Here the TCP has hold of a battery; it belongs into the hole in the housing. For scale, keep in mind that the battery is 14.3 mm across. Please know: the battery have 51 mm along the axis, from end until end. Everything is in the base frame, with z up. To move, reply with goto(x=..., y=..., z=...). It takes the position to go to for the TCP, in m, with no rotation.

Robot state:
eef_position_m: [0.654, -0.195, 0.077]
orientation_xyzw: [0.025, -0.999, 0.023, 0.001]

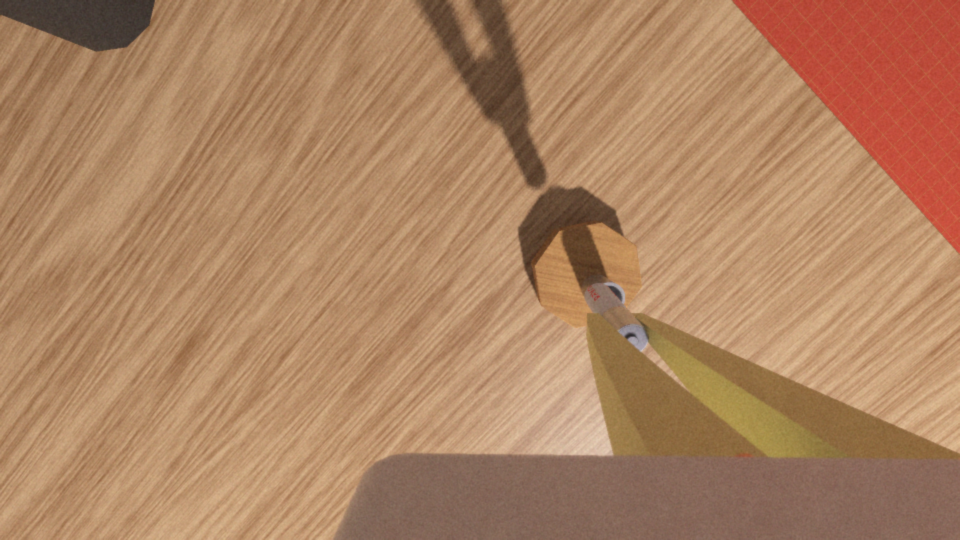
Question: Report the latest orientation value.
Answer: [0.025, -0.999, 0.023, 0.001]
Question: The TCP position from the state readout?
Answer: [0.654, -0.195, 0.077]
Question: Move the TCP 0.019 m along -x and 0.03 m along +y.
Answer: goto(x=0.635, y=-0.165, z=0.077)
